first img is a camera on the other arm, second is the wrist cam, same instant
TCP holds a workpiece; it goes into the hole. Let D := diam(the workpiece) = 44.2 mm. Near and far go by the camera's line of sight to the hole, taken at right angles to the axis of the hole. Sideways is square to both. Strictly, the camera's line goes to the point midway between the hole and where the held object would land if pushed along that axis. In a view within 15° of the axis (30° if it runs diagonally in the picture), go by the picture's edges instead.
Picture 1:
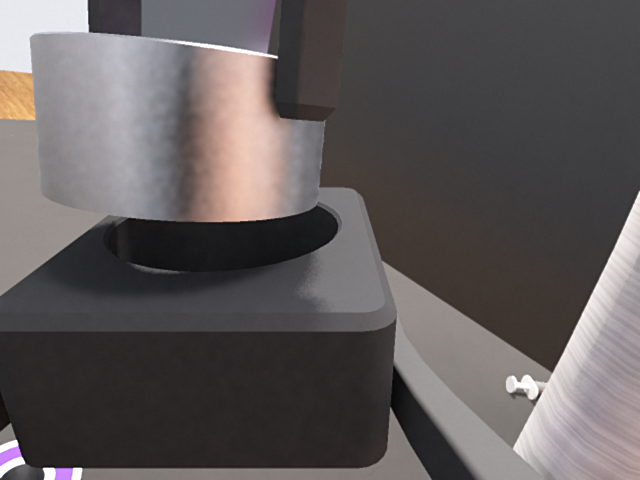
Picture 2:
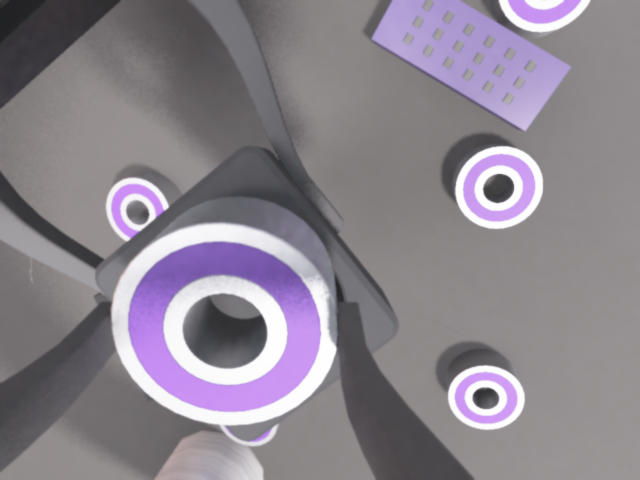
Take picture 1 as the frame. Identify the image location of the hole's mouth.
(227, 222)
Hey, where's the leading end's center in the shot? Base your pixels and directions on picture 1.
(190, 190)
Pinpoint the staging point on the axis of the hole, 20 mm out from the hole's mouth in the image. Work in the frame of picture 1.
(219, 119)
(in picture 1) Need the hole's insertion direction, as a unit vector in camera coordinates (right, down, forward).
[0.00, 0.93, 0.37]
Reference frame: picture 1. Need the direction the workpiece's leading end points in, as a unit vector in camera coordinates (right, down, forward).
[-0.09, 0.96, 0.27]
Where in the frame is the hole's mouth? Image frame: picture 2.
(261, 315)
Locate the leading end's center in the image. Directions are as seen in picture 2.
(242, 287)
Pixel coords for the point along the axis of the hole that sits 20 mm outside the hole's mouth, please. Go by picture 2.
(250, 345)
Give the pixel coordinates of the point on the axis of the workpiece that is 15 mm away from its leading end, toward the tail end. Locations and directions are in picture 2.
(231, 316)
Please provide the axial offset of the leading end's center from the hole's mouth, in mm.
9
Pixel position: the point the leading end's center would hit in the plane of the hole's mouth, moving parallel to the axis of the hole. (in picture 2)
(248, 277)
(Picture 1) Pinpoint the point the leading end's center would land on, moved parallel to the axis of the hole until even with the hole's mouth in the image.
(195, 240)
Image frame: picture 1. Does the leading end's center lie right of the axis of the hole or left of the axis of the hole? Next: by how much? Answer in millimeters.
6 mm left
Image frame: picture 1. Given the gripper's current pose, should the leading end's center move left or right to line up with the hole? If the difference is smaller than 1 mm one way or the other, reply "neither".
right
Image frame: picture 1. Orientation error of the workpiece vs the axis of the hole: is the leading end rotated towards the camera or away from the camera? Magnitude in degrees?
5 degrees towards
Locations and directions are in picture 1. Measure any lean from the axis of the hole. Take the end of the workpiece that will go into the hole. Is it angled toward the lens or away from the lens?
Toward the lens
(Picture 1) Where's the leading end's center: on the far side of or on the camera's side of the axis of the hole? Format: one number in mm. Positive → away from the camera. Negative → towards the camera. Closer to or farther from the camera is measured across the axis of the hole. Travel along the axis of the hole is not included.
-9
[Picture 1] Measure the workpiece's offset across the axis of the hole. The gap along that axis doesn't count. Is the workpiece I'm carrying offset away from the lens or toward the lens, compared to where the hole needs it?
It's offset toward the lens.
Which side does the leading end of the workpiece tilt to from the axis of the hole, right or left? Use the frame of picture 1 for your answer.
left
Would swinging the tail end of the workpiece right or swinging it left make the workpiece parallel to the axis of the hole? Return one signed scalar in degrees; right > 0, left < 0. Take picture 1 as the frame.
-7
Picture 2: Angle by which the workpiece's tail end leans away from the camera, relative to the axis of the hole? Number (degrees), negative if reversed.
8
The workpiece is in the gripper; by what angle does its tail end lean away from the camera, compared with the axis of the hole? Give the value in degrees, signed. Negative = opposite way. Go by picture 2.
8
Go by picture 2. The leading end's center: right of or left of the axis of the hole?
left
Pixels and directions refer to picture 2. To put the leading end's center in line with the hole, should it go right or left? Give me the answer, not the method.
right
